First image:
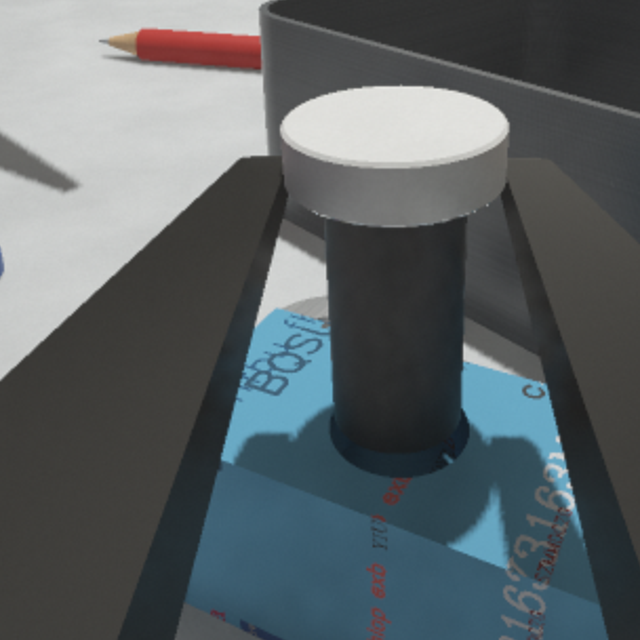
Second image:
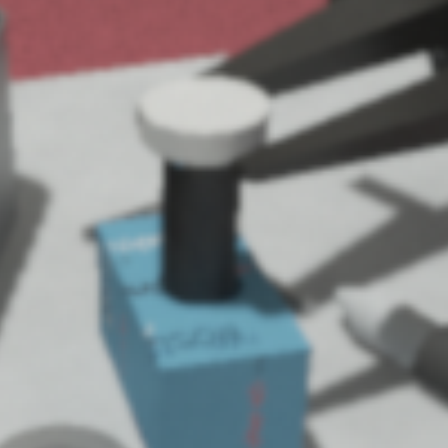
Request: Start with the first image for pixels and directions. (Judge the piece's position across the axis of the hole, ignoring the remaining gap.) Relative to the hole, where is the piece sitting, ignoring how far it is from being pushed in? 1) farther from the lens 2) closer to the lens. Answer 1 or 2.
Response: 1
